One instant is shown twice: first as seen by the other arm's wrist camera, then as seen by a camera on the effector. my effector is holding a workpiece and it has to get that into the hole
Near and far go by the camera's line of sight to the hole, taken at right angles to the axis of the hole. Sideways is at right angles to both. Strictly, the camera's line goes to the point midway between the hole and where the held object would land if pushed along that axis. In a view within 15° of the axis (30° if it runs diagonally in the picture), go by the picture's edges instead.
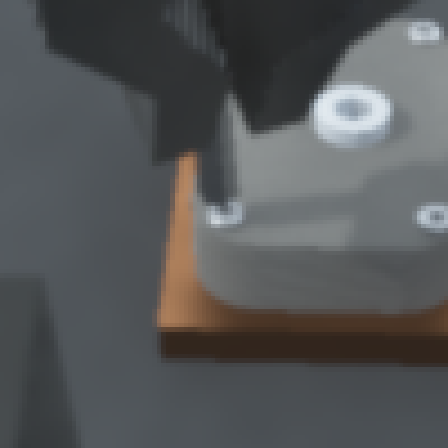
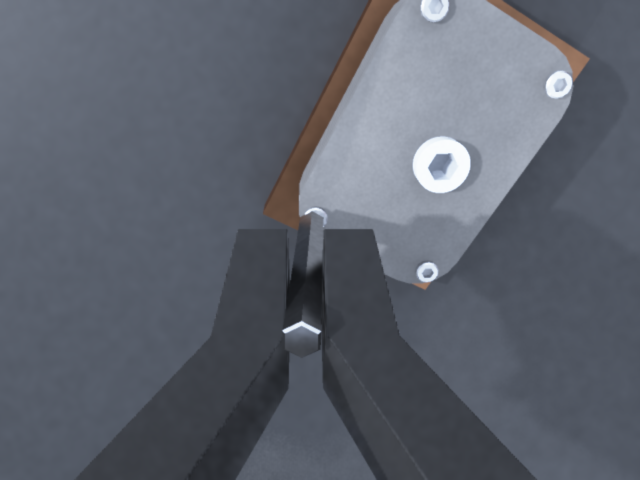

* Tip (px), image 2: [311, 223]
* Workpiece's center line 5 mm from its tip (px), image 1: [216, 169]
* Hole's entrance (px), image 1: [352, 108]
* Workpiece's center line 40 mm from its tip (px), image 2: [302, 328]
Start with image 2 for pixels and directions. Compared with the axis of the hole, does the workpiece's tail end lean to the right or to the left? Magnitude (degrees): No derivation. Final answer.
Left, 2°
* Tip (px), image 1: [219, 197]
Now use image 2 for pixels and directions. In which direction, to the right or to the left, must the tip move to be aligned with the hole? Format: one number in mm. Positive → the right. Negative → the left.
30.1
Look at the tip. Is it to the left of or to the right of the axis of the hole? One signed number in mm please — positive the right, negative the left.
-30.1
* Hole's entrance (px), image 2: [443, 166]
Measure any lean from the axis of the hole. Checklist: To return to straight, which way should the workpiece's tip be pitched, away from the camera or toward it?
The tip should be pitched 2° toward the camera.
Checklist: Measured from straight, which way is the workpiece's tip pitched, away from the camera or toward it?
The tip is pitched 2° away from the camera.
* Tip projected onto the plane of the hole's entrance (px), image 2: [311, 220]
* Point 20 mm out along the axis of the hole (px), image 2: [475, 199]
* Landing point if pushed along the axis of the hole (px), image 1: [219, 203]
